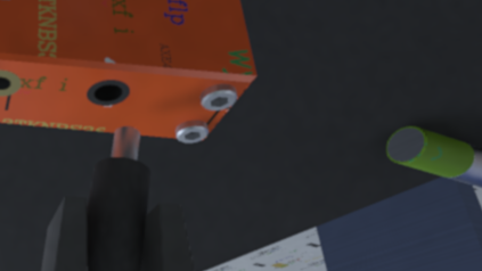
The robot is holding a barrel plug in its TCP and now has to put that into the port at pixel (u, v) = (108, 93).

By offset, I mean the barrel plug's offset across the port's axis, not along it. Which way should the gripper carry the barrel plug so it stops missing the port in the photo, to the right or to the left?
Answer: It should carry it to the left.

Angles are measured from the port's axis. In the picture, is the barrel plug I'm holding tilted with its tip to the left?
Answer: No

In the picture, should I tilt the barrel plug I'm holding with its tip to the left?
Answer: Yes

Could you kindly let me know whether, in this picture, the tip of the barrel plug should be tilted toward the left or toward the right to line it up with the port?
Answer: The tip should be tilted toward the left.

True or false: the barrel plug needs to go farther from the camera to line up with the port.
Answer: False

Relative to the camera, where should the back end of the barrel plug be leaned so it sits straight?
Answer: Away from the camera

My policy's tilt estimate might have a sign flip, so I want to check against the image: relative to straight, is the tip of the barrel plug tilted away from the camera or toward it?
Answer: The tip is tilted away from the camera.
